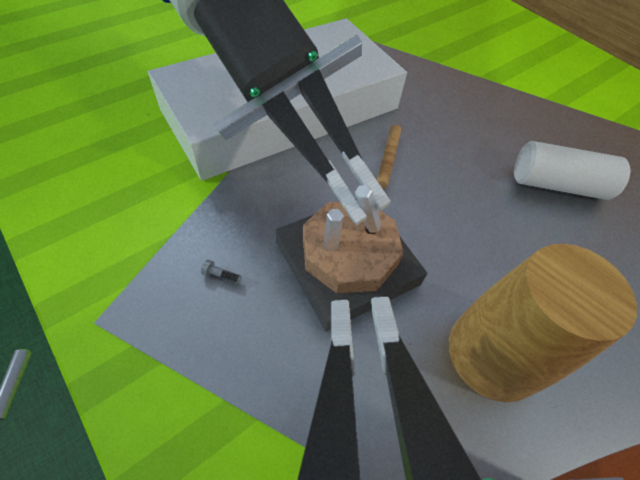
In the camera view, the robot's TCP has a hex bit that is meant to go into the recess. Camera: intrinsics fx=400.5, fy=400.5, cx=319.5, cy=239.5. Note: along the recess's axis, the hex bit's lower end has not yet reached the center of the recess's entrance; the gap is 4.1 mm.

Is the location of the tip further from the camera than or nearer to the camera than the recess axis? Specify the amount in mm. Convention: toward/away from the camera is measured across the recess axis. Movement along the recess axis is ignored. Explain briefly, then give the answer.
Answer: Tip at (374, 226), recess at (371, 228)
Gap along the axis ≈ 4.1 mm
Pushed straight in, it lands at (372, 231)
Its miss has a component of 1.9 px nearer to the camera
Scale that way ≈ 1.46 px/mm
Offset = 1.9 / 1.46 = 1.3 mm
Answer: 1.3 mm nearer

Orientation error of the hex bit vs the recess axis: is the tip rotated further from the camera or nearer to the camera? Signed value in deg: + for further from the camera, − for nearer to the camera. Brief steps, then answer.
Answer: Tip at (374, 226)
30 mm back along its center line: (365, 199)
If it were straight, that would be at (384, 190)
The difference has a component of 10.8 px nearer to the camera
At about 1.58 px/mm, that's 10.8 / 1.58 = 6.8 mm
Its top leans asin(6.8 / 30) = 13° that way, so its tip points further from the camera
Answer: 13

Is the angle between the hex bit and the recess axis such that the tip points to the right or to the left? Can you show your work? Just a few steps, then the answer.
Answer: Tip at (374, 226)
30 mm back along its center line: (365, 199)
If it were straight, that would be at (384, 190)
The difference has a component of 15.9 px to the left
At about 2.1 px/mm, that's 15.9 / 2.1 = 7.6 mm
Its top leans asin(7.6 / 30) = 15° that way, so its tip points to the right
Answer: Right
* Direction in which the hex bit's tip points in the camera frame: [0.25, 0.41, 0.88]
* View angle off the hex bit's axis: 27 deg
